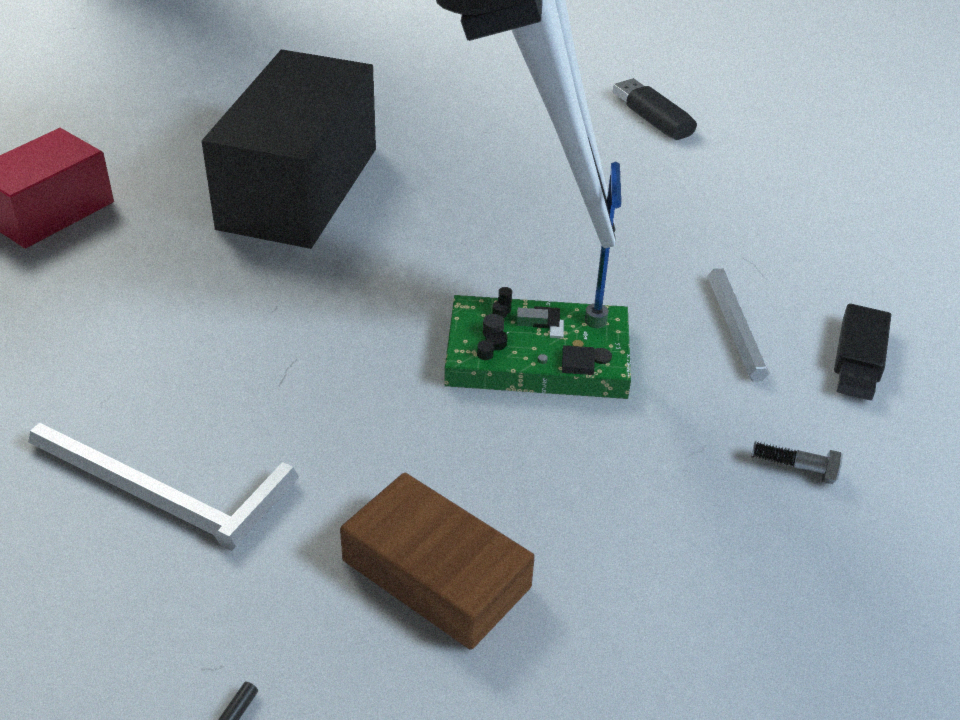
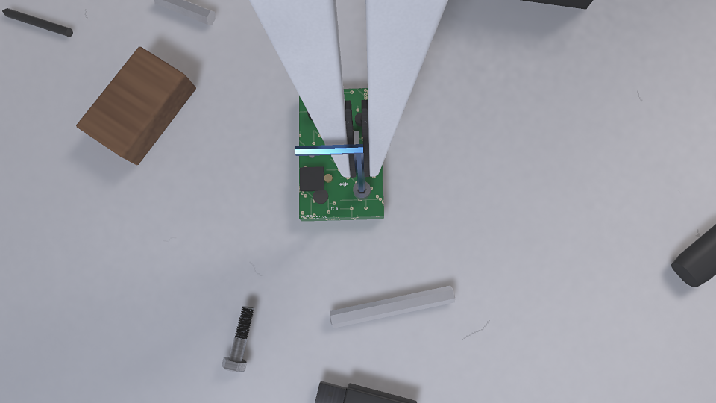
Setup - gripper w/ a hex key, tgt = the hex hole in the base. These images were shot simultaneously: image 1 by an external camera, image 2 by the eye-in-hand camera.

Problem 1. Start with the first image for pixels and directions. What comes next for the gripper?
It's lined up and straight, so push it straight in.
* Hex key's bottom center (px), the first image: (597, 307)
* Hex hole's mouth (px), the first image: (597, 310)
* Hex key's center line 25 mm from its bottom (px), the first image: (605, 250)
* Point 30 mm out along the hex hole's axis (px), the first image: (606, 240)
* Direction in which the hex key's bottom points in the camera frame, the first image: [-0.03, 0.74, 0.67]
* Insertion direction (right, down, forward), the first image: [-0.03, 0.74, 0.67]
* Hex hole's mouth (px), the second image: (361, 189)
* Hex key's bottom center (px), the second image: (361, 188)
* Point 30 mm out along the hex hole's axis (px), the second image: (360, 172)
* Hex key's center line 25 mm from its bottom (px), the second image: (360, 174)
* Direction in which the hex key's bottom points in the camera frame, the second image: [0.03, 0.19, 0.98]
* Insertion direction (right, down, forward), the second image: [0.03, 0.19, 0.98]
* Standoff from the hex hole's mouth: 1 mm
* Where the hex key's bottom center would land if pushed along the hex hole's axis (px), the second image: (361, 189)
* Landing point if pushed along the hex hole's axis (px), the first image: (597, 310)
